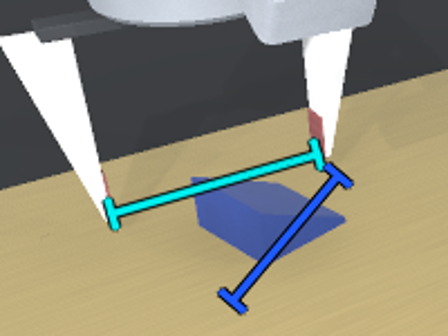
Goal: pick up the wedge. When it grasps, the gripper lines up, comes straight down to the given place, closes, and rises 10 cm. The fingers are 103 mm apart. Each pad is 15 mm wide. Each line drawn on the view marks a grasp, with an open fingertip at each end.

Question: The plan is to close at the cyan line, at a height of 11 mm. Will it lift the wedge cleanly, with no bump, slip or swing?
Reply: No
